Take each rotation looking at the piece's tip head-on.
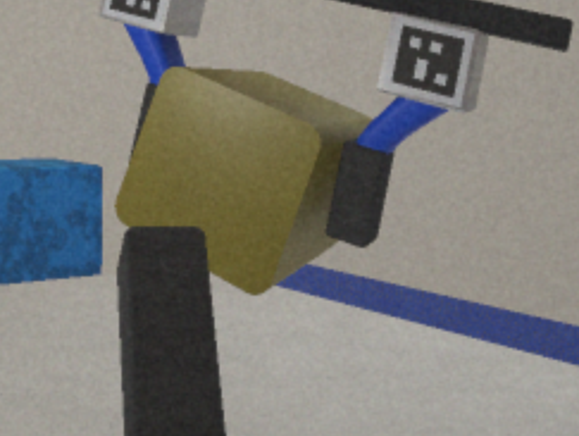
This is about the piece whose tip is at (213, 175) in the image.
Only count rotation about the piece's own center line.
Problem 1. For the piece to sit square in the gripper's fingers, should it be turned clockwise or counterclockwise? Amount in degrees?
Counterclockwise, 8°
